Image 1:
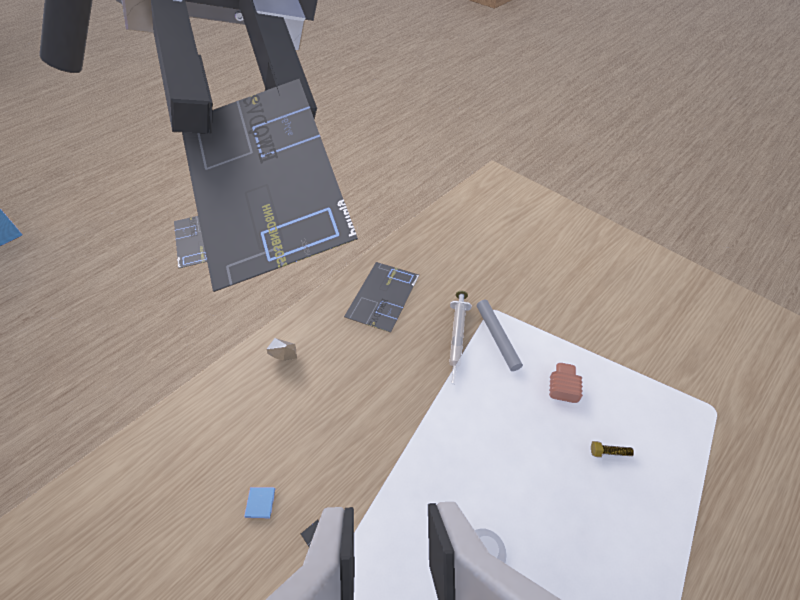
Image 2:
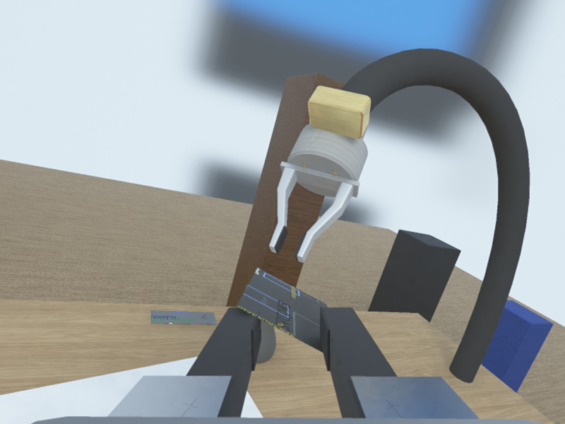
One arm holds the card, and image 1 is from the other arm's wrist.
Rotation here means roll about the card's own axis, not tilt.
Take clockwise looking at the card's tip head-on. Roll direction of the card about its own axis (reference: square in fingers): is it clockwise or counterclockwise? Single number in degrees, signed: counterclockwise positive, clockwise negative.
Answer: 28
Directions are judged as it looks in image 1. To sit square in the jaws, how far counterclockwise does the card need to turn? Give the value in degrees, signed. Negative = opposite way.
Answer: -28
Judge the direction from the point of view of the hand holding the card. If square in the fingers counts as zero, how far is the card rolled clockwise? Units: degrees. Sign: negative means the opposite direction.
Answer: 28
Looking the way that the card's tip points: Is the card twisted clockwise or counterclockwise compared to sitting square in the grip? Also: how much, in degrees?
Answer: clockwise, 28 degrees
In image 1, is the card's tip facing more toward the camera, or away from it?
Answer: toward
